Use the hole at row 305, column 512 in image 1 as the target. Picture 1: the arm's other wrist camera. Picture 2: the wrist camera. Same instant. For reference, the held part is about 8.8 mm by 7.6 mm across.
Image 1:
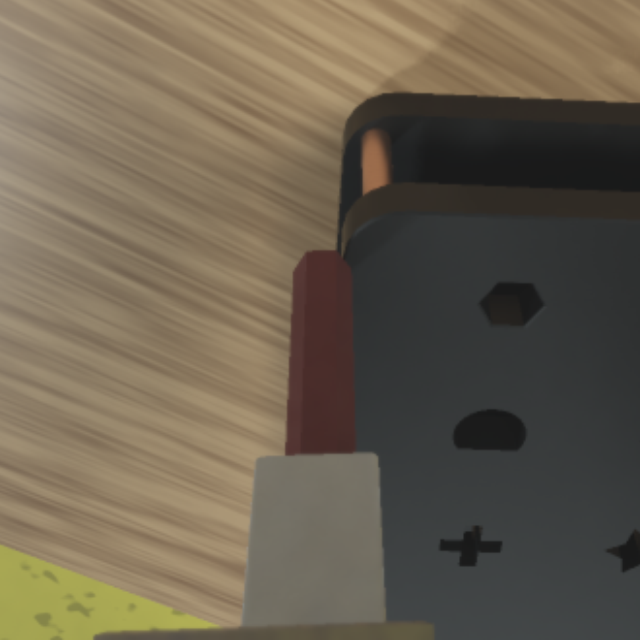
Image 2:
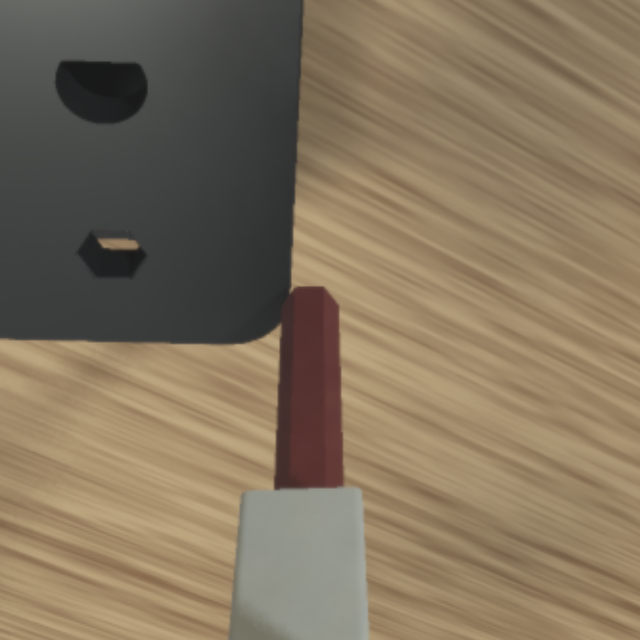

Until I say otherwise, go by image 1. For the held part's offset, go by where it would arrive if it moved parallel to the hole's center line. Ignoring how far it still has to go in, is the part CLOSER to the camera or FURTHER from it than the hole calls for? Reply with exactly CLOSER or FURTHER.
CLOSER

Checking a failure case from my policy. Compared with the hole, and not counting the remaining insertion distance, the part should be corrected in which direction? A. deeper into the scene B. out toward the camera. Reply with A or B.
A

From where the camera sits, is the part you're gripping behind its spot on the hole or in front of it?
In front

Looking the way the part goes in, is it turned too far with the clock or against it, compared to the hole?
Against it

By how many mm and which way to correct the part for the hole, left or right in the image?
28.5 mm right

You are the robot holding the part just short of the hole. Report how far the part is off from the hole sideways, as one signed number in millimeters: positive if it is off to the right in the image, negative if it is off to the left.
-28.5 mm
